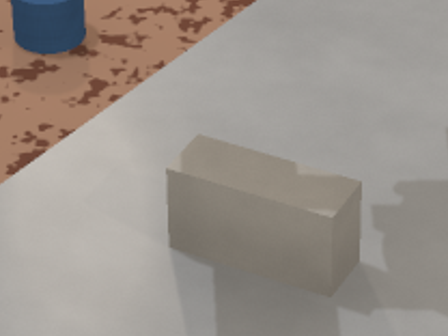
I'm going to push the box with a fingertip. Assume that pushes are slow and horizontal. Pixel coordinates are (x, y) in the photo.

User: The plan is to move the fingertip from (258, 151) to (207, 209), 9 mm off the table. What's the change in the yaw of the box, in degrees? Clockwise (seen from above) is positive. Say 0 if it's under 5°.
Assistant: -33
